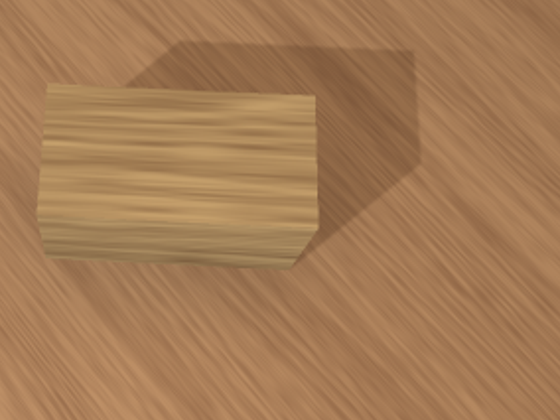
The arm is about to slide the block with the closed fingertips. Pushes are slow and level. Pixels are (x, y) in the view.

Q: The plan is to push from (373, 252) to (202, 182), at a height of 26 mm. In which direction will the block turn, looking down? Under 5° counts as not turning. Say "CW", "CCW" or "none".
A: none
